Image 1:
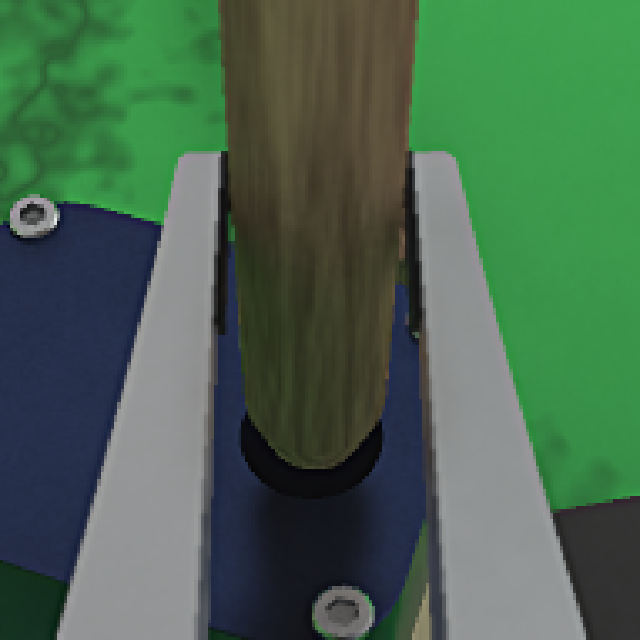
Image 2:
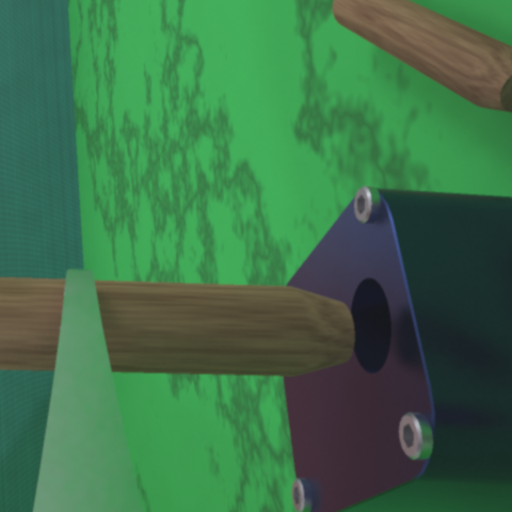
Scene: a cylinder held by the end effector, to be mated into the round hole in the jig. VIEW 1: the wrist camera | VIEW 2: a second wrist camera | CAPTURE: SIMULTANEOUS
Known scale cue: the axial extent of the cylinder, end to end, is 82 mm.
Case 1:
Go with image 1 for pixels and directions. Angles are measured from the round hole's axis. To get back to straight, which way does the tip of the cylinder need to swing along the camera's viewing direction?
Toward the camera
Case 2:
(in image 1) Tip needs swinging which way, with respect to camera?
Toward the camera.
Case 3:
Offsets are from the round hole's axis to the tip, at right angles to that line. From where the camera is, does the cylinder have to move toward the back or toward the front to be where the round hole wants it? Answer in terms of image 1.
back
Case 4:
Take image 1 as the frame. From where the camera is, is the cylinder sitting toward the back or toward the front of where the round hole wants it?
front
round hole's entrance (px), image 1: (311, 436)
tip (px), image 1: (314, 428)
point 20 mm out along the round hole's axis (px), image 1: (312, 348)
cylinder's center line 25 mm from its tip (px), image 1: (315, 318)
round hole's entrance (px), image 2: (369, 325)
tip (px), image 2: (341, 332)
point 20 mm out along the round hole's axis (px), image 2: (260, 318)
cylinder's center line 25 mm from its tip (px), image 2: (203, 328)
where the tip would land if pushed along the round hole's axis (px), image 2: (373, 334)
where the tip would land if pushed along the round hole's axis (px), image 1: (314, 452)
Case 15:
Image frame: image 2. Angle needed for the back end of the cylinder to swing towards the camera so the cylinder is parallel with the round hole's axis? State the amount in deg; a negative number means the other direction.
-1
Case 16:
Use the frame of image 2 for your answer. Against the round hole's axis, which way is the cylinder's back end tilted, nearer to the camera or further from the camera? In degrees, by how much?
1 degree nearer
